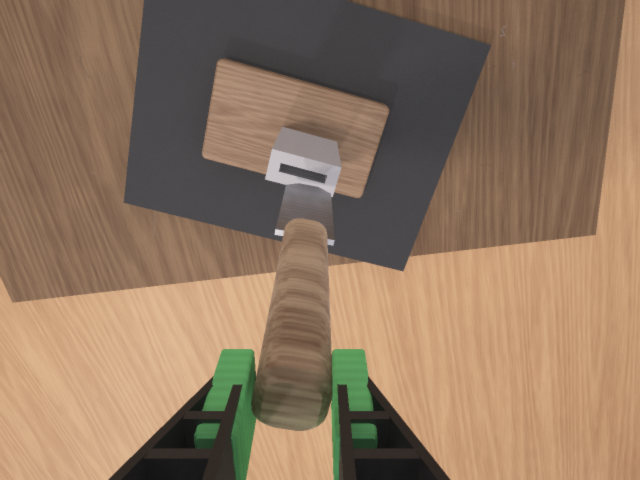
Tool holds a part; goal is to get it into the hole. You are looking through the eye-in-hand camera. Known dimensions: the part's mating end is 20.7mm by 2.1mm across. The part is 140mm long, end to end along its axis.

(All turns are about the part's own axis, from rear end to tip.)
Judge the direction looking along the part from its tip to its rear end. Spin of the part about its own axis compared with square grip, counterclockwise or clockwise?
Counterclockwise
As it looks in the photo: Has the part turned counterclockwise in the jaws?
No
